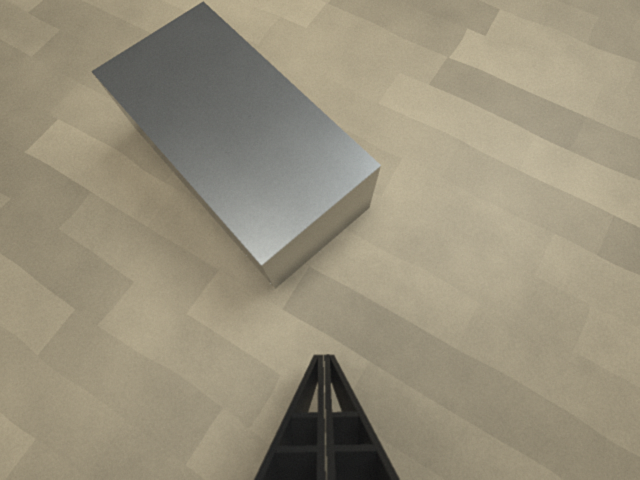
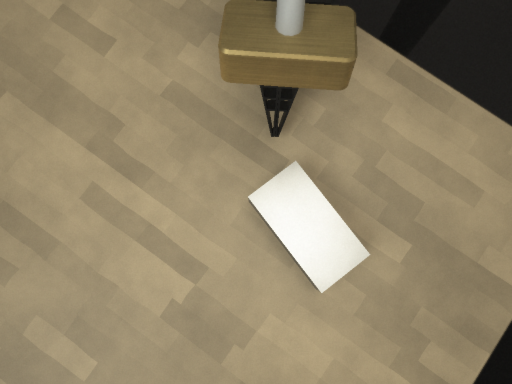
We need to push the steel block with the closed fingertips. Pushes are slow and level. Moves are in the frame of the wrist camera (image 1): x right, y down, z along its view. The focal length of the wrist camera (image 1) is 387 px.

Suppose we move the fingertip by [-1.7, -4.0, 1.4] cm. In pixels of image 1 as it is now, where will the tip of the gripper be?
[277, 239]

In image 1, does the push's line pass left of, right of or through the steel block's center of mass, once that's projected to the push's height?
Through it

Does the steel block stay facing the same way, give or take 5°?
Yes

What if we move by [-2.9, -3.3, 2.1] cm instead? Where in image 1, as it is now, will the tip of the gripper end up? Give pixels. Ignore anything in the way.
[247, 259]

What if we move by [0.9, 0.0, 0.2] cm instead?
[352, 363]

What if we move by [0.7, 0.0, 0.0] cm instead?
[344, 365]

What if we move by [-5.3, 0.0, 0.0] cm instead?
[160, 365]
